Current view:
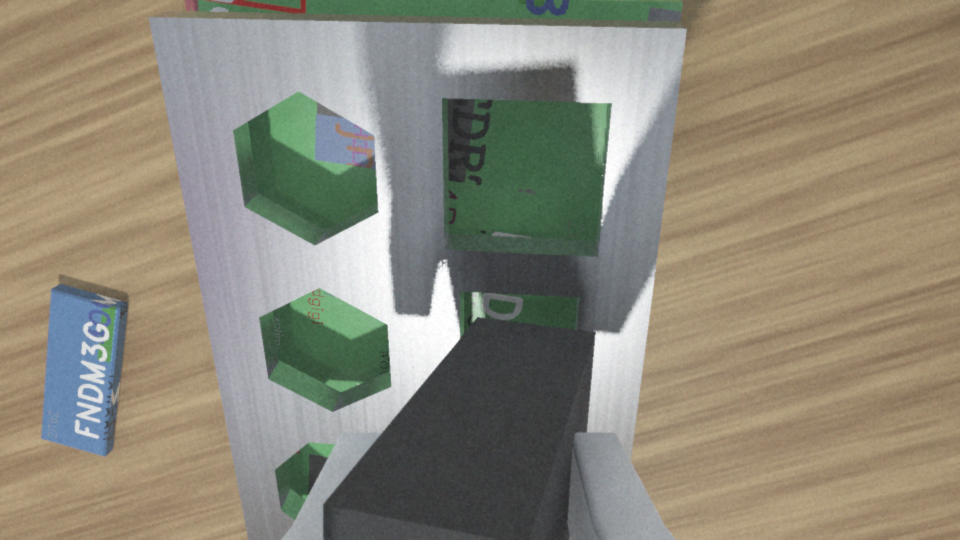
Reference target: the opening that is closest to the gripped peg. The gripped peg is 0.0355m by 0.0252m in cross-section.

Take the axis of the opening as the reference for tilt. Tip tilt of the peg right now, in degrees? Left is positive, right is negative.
-9.8°

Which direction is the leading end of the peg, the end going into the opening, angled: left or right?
right

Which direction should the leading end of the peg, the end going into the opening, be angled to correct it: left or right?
left

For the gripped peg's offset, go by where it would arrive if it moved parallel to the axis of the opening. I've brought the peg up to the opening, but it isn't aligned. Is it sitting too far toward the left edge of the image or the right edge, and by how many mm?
The right edge, 4 mm

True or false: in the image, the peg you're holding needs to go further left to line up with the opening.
True

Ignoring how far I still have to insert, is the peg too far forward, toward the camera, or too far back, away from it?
It's too far back.

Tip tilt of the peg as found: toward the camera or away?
As found, the tip is tilted 11.9° away from the camera.

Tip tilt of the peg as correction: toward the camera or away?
As correction, the tip should be tilted 11.9° toward the camera.

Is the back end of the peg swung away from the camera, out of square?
No
